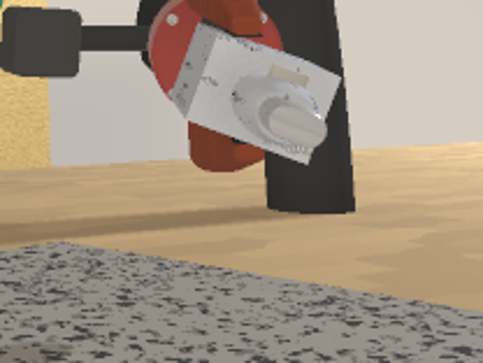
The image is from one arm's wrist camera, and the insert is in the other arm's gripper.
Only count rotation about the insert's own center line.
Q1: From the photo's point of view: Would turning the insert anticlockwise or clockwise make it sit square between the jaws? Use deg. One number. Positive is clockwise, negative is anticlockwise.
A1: -21

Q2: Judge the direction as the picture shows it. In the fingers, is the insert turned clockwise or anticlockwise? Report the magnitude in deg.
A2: clockwise, 21°

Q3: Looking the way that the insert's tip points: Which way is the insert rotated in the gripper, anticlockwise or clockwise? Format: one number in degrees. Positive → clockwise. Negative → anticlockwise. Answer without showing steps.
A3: -21
